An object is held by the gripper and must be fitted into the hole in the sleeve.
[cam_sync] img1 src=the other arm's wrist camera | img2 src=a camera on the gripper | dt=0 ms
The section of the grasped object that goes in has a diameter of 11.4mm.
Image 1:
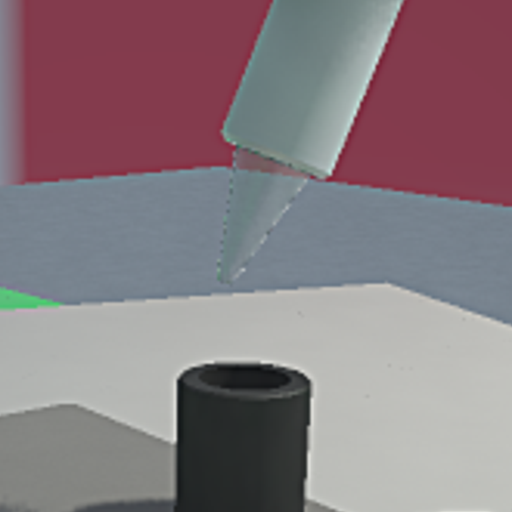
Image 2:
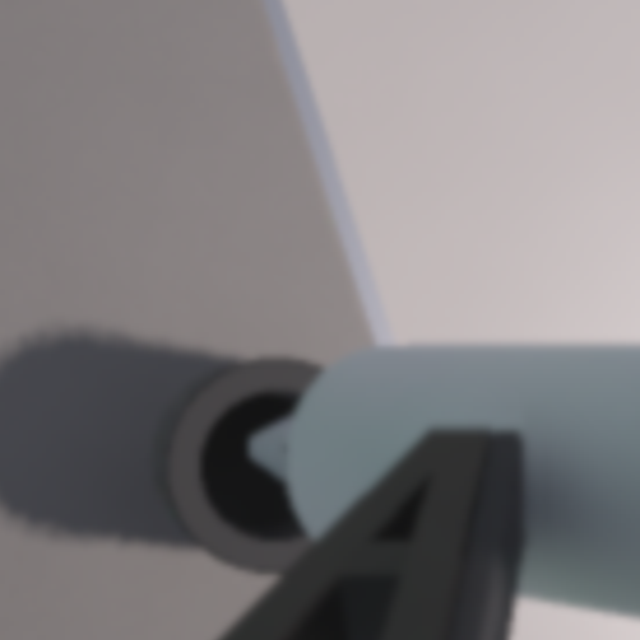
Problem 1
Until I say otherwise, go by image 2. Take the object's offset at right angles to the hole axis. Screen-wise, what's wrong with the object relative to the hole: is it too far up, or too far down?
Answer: It's too far up on the screen.
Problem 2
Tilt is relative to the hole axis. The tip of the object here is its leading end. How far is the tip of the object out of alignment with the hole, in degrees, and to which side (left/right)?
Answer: 21 degrees, left
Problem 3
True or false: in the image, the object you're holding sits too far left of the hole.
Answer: True
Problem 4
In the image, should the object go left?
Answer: No
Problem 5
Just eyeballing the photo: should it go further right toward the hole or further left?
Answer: It should go further right.
